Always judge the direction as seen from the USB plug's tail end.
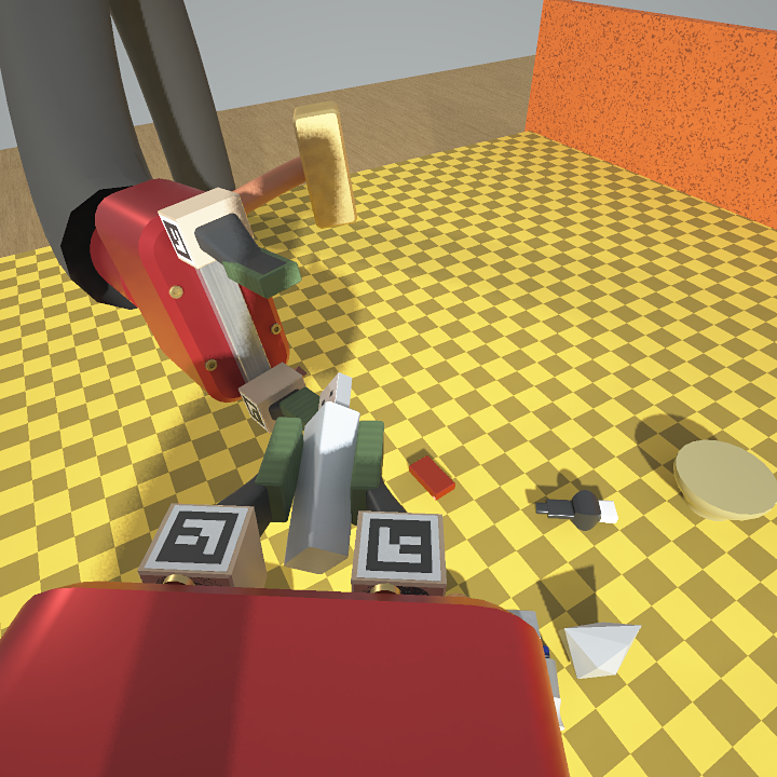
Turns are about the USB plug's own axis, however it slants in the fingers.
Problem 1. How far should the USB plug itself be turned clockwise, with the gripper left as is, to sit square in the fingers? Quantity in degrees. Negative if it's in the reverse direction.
-32
